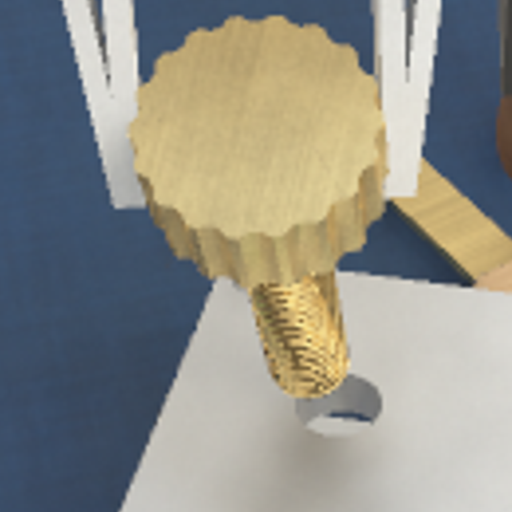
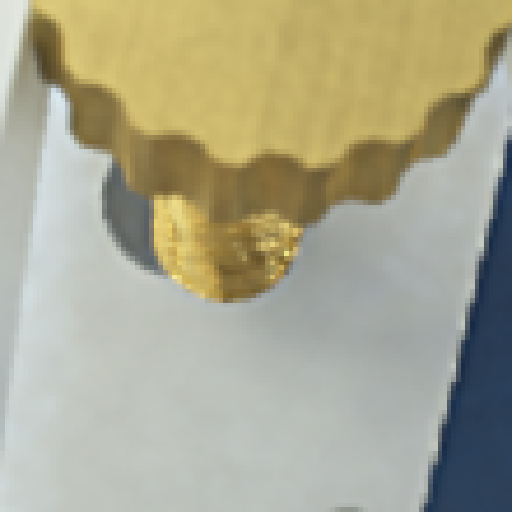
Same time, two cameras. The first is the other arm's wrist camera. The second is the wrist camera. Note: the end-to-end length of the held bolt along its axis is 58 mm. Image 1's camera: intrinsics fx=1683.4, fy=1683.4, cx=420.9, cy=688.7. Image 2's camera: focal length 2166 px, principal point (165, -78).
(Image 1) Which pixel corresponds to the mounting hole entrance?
(338, 404)

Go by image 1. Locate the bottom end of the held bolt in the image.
(309, 363)

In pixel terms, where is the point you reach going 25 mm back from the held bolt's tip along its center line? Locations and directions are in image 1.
(289, 276)

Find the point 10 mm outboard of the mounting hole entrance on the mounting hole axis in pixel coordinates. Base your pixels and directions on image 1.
(335, 353)

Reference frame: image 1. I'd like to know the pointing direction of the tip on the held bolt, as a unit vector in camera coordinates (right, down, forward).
[0.04, 0.27, 0.96]

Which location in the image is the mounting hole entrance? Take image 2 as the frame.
(178, 199)

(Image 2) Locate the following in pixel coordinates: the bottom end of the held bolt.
(226, 233)

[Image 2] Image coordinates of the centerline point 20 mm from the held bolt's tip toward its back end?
(239, 150)

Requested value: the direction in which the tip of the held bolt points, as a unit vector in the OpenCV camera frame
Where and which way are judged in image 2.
[-0.02, 0.43, 0.90]

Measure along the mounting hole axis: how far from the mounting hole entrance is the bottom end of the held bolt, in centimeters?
0.59 cm

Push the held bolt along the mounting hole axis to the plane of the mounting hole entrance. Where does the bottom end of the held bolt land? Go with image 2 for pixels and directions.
(226, 230)

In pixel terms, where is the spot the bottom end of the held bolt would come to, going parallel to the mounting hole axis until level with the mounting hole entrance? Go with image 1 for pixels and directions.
(311, 393)

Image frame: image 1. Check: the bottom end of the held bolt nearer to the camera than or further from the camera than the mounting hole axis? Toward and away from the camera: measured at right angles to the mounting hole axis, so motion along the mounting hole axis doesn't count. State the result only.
Further

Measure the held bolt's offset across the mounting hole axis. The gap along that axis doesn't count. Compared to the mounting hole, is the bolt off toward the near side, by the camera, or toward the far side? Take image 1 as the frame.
Toward the far side, 2.7 mm.

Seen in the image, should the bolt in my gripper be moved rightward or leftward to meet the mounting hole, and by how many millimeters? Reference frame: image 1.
Rightward, 3.8 mm

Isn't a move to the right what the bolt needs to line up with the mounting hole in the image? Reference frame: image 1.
Yes

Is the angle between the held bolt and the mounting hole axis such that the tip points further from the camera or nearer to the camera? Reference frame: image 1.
Further

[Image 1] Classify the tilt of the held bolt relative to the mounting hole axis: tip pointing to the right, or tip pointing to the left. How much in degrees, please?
3° right

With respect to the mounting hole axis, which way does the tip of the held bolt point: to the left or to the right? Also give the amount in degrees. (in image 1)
3° right
